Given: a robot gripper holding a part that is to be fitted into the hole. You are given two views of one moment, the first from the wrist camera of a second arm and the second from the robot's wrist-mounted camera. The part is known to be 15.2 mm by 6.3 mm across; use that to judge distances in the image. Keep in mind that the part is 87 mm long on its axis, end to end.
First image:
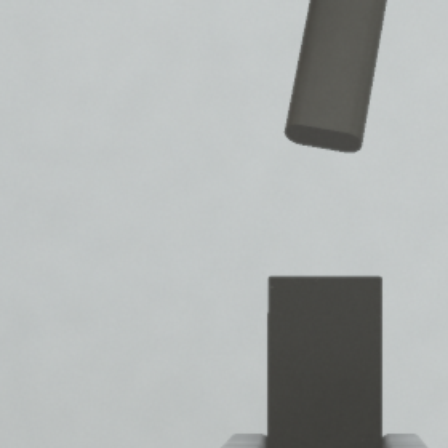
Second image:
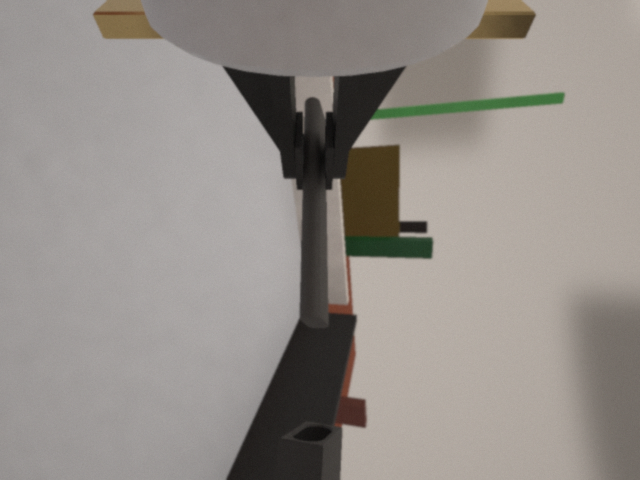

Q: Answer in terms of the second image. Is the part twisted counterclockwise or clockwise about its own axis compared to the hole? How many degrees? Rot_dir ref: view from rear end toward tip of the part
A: 2° counterclockwise
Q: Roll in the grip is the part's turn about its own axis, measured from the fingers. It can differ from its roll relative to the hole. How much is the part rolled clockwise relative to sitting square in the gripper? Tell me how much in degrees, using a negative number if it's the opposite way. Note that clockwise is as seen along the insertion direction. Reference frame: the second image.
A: 15
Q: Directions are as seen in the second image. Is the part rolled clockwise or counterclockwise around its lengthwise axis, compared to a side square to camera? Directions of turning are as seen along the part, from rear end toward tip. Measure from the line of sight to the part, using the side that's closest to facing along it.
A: Clockwise
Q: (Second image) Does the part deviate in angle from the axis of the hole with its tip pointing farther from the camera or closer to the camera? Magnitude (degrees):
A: 11° closer
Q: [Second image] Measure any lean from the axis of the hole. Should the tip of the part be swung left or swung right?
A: It should be swung left.
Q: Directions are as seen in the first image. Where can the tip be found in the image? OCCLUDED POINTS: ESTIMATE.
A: [323, 139]
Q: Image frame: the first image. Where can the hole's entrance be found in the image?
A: [325, 284]
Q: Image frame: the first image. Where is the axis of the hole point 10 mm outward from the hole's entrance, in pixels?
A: [325, 232]
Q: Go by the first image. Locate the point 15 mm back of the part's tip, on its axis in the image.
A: [335, 70]
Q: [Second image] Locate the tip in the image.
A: [314, 322]
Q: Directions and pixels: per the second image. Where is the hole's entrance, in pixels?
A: [313, 432]
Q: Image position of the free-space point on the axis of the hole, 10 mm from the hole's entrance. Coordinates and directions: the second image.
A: [316, 392]
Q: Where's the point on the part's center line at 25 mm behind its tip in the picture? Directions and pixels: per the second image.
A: [314, 246]
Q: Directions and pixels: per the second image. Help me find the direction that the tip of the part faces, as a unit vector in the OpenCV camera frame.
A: [0.00, 0.90, -0.44]
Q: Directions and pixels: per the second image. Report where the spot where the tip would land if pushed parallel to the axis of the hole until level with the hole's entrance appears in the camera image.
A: [306, 431]
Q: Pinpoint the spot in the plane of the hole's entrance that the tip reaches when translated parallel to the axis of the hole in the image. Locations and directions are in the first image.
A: [323, 287]
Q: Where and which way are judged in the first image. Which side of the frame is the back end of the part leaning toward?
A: Right
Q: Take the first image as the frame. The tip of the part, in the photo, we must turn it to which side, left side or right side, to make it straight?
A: right
